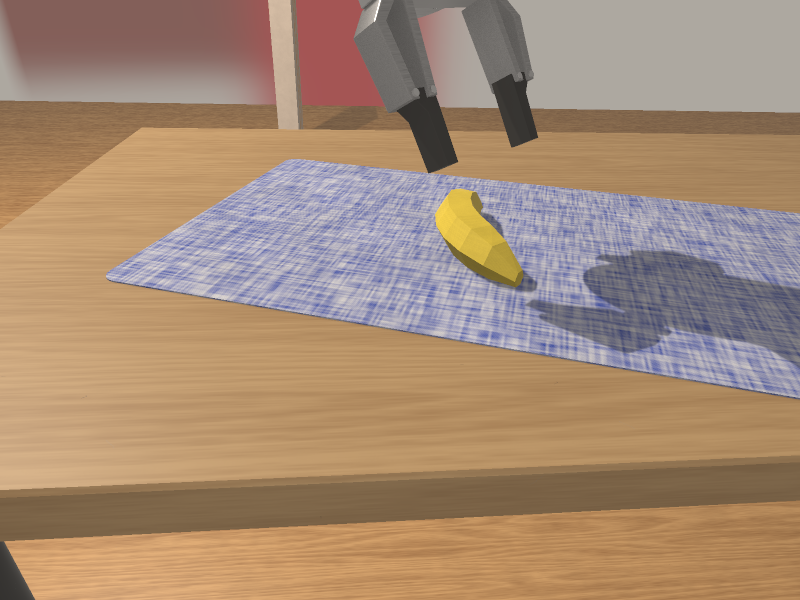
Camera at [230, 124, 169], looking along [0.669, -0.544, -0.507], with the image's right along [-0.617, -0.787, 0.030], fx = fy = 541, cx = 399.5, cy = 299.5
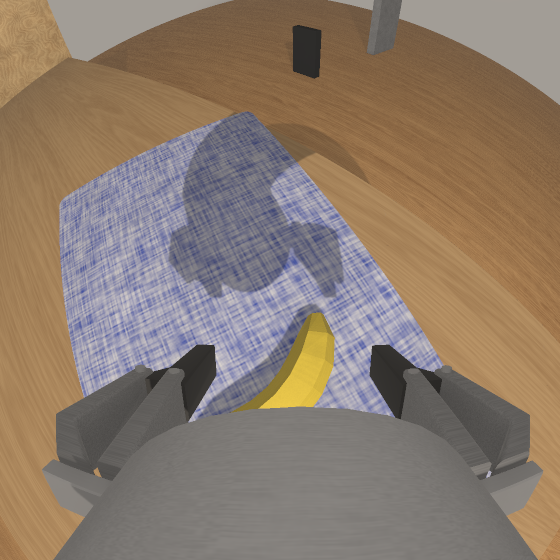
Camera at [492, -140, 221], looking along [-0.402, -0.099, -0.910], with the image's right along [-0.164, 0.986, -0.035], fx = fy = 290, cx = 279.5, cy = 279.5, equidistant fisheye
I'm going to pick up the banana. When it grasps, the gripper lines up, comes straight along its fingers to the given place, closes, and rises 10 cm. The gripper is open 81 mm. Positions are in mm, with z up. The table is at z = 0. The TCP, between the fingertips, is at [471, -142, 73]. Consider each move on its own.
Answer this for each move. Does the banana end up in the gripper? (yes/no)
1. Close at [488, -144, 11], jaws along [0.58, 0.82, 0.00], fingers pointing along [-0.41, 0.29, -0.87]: yes
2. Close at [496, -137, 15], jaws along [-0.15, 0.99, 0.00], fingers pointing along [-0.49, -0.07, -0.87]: no
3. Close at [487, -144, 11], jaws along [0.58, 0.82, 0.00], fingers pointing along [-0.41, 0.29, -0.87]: yes
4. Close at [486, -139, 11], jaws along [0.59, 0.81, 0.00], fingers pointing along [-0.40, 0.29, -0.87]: yes
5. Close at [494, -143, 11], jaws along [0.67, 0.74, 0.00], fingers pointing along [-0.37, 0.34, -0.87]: yes
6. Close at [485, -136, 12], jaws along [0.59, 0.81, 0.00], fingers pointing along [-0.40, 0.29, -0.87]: yes
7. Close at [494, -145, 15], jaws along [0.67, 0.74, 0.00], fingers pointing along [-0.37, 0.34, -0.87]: yes
